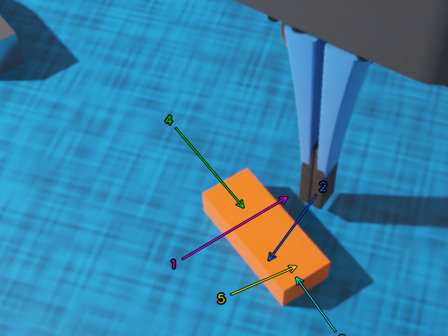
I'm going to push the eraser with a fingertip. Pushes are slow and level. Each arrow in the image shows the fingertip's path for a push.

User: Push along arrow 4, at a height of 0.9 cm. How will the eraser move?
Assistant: It slides along with almost no turn.
